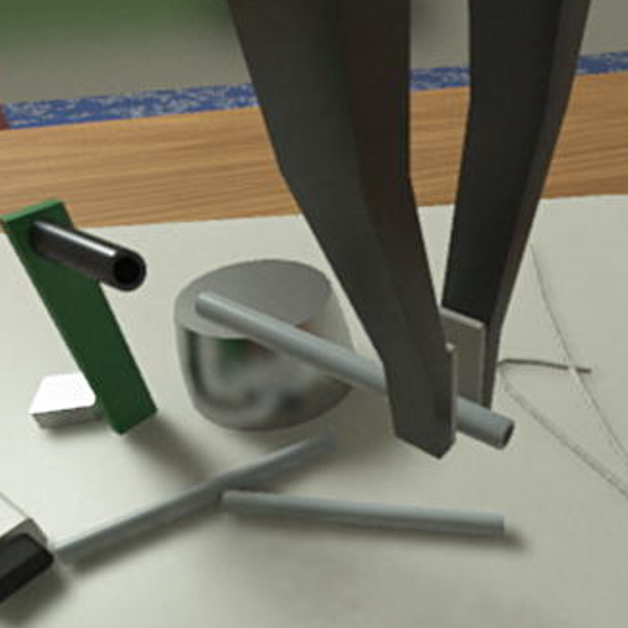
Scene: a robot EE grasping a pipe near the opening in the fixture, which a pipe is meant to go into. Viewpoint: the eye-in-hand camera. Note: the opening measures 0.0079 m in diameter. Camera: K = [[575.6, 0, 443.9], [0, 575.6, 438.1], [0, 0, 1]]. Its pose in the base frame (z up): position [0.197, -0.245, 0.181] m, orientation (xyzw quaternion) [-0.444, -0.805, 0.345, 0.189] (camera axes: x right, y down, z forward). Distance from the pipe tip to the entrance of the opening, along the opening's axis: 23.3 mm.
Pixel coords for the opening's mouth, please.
(127, 271)

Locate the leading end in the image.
(206, 304)

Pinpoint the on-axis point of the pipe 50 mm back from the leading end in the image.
(354, 369)

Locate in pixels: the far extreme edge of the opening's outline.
(139, 276)

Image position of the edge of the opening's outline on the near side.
(114, 265)

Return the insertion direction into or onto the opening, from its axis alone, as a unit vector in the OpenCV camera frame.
[-0.84, -0.37, 0.39]

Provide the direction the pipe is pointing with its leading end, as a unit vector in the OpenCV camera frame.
[-0.86, -0.39, 0.33]

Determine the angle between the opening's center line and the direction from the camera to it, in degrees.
35°

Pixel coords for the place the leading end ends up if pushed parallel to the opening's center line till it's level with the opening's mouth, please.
(150, 282)

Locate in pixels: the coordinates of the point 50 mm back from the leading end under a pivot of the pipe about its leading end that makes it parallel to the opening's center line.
(349, 363)

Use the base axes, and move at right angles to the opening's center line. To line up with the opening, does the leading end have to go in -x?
No

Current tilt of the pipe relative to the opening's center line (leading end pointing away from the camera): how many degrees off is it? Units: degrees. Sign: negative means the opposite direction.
-3

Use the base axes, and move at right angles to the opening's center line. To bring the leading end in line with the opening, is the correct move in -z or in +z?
+z

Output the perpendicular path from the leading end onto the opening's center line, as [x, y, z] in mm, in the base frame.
[5.1, 0.0, 5.8]

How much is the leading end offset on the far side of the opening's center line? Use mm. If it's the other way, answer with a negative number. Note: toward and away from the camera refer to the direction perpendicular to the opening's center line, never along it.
+7.7

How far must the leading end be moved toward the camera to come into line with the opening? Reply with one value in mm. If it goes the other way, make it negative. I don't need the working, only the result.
+7.7
